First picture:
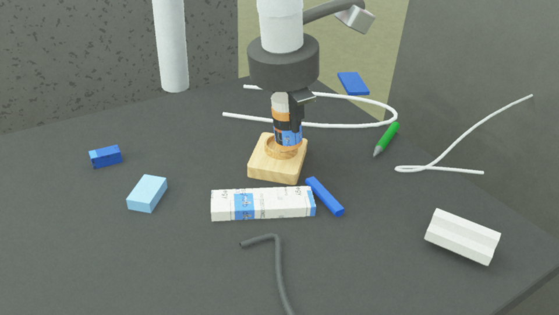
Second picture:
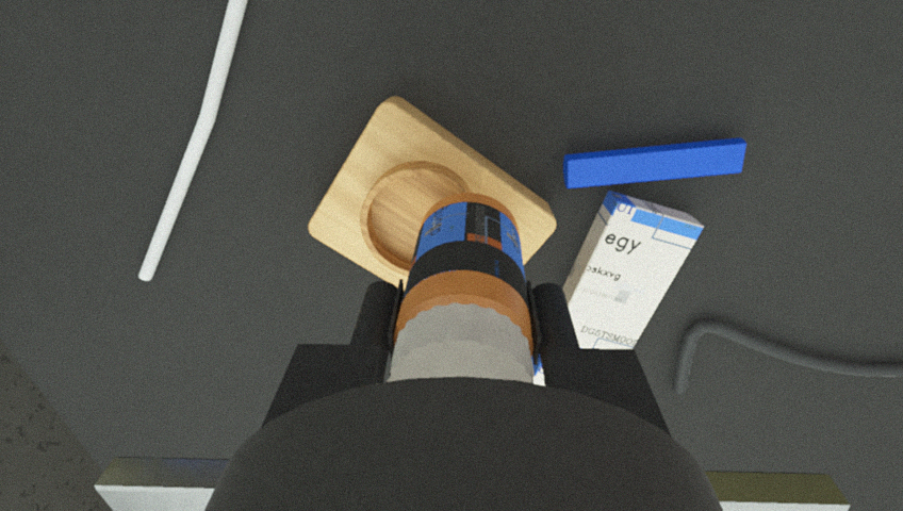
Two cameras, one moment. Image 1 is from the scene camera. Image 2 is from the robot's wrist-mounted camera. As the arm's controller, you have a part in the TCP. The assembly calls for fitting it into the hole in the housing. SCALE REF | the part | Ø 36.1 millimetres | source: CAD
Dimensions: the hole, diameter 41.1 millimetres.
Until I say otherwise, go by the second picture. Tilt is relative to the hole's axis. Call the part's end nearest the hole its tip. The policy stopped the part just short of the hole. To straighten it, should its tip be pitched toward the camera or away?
Its tip should be pitched away from the camera.
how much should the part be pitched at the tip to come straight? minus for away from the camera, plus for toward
-8°
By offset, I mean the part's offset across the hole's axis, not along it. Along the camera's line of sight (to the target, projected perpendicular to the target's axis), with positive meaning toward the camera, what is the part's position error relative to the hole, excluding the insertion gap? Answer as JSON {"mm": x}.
{"mm": 4.9}
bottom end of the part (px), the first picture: [289, 143]
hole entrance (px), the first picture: [281, 142]
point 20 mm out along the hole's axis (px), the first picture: [282, 130]
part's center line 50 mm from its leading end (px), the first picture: [286, 111]
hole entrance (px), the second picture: [418, 226]
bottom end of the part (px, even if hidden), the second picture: [469, 235]
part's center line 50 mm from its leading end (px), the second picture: [463, 330]
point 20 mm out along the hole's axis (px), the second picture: [412, 248]
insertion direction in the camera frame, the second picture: [0.04, -0.44, 0.89]
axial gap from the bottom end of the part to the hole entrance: 11.8 mm
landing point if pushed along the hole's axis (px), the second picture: [469, 222]
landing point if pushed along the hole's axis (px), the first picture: [288, 150]
